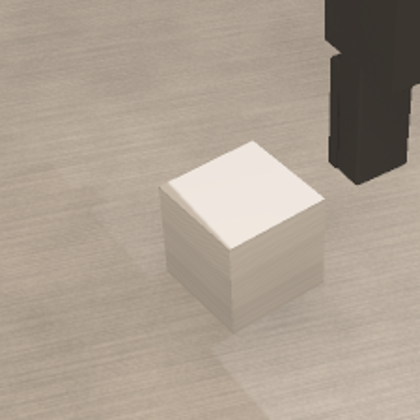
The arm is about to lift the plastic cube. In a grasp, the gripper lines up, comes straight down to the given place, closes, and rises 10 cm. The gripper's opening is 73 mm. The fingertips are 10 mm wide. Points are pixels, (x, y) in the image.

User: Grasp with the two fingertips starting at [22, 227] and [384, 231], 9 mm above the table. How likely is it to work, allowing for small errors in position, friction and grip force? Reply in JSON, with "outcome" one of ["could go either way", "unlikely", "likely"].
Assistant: {"outcome": "could go either way"}
